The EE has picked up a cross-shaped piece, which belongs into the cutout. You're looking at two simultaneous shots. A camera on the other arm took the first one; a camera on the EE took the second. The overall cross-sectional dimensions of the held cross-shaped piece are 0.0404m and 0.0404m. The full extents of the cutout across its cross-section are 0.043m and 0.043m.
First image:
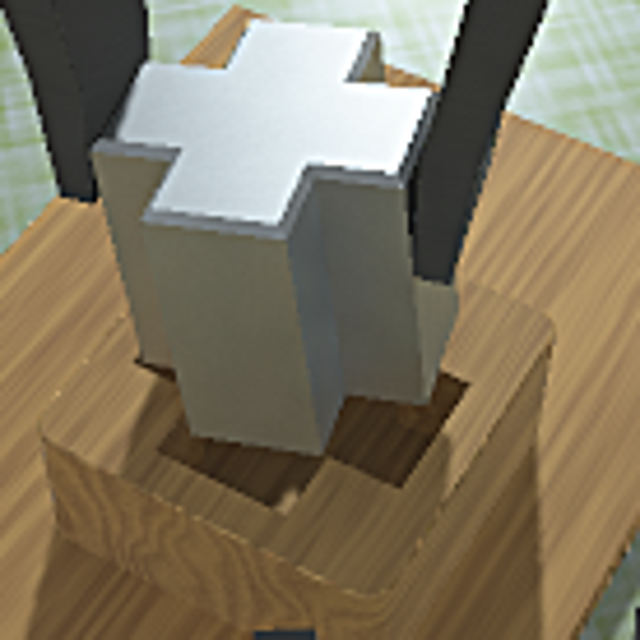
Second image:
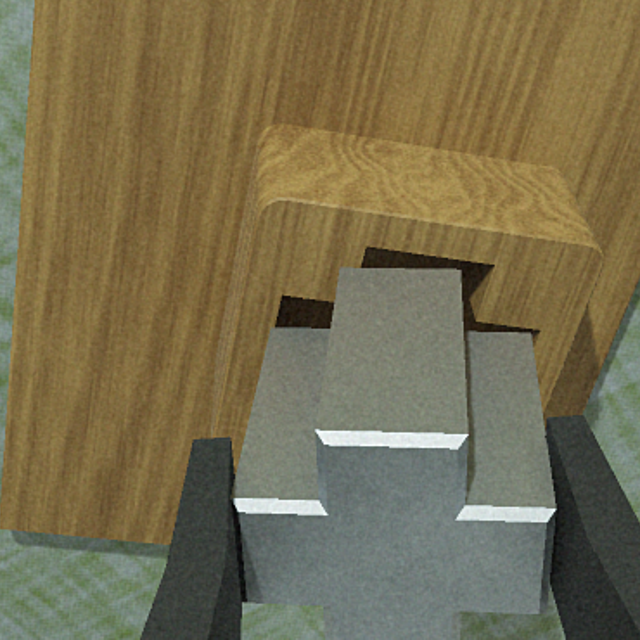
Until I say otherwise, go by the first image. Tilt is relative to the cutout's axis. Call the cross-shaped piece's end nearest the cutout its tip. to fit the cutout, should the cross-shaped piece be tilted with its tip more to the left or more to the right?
left
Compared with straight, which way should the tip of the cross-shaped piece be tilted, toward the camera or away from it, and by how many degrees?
Away from the camera, 6°
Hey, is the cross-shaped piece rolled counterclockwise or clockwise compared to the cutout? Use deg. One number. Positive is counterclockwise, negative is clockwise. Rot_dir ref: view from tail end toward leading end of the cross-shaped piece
+13
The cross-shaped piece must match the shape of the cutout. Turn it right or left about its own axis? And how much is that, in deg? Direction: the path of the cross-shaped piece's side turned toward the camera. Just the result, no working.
left, 13°
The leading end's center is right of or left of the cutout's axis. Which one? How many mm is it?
0 mm
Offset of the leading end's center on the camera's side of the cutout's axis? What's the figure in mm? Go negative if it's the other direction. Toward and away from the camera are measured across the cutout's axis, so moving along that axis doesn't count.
-2
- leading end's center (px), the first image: (302, 342)
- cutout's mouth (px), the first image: (300, 373)
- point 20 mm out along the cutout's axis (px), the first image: (300, 281)
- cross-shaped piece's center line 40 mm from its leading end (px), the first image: (265, 120)
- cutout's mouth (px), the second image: (398, 363)
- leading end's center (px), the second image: (400, 373)
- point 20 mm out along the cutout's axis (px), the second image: (413, 447)
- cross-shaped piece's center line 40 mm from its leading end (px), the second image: (391, 558)
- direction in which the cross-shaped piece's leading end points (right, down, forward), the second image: [0.07, -0.47, 0.88]
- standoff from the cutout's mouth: 5 mm
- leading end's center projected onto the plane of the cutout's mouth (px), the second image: (396, 354)
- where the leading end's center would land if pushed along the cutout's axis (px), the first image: (302, 363)
